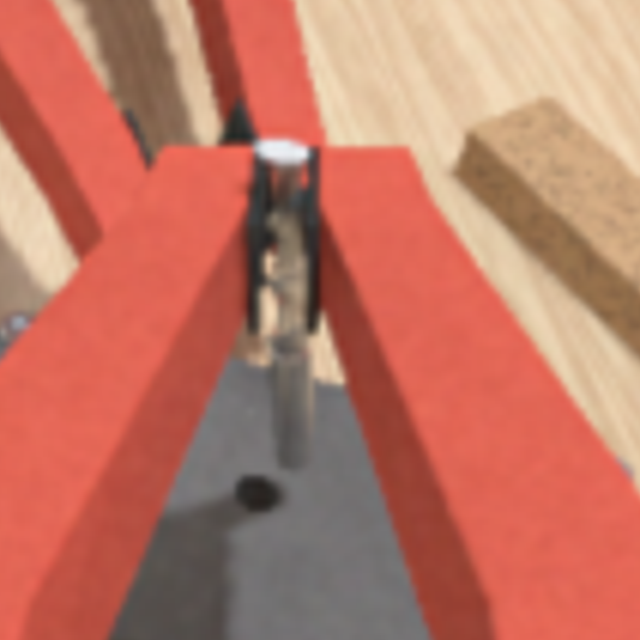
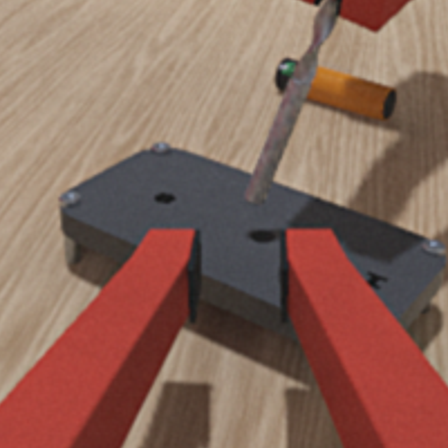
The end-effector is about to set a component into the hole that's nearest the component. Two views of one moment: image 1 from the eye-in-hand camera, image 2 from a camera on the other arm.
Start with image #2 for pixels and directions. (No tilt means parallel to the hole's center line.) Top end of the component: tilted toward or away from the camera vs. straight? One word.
away
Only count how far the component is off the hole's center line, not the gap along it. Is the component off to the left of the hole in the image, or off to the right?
It's off to the left.
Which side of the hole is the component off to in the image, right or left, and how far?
Left, 3.1 mm
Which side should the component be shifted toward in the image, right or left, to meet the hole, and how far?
Right, 3.1 mm
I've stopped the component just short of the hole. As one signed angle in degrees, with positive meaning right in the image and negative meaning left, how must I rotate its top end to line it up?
-17°
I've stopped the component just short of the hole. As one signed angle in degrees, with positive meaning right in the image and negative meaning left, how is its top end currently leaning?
17°
